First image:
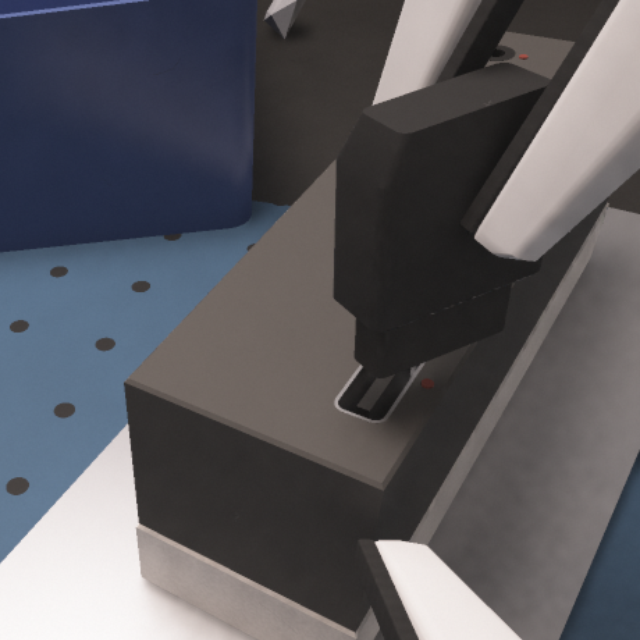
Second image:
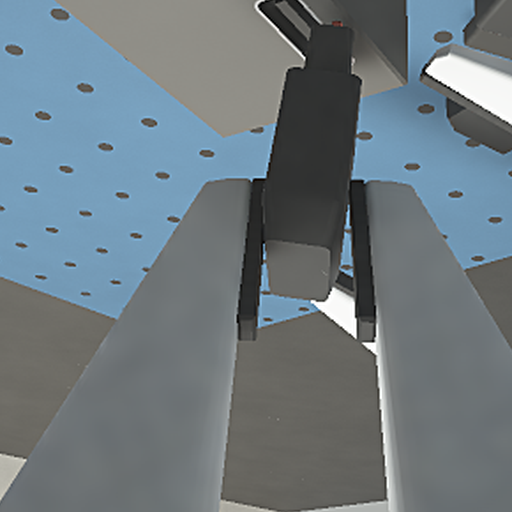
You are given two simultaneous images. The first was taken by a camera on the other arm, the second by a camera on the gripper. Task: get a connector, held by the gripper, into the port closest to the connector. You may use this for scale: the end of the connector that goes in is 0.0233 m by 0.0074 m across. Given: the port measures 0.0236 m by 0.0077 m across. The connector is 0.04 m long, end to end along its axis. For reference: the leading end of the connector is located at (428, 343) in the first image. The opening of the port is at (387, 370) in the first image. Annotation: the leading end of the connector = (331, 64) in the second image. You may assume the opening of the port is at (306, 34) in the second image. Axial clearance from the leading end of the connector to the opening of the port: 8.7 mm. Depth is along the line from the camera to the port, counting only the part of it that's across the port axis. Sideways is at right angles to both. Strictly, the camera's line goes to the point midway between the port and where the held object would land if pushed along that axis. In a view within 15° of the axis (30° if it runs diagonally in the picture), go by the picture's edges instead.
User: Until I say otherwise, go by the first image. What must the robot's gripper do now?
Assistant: Tilt the connector's rear end 4 degrees to the right and 3 degrees toward the viewer, pivoting on its tip. Roll it 32 degrees anticlockwise, as seen from its rear end. Shift the connector 5.3 mm to the left and 1.9 mm away from the viewer. Then guide it straight in.
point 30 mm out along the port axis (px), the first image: (415, 215)
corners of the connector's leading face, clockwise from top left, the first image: (350, 356), (476, 307), (508, 330), (378, 382)
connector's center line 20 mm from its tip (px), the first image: (441, 231)
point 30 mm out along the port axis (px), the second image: (295, 173)
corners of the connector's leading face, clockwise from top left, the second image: (311, 21), (354, 26), (348, 102), (310, 97)
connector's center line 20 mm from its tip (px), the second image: (315, 161)
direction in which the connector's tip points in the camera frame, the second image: [0.15, -0.81, 0.57]
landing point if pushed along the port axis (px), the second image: (333, 27)
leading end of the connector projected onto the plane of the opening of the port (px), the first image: (420, 383)
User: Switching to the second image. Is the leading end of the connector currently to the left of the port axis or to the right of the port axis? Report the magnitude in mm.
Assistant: right, 4.9 mm
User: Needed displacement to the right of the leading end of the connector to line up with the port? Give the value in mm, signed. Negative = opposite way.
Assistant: -4.9
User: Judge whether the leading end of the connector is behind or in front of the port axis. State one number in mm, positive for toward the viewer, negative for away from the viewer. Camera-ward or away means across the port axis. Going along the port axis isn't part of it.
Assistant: 2.8
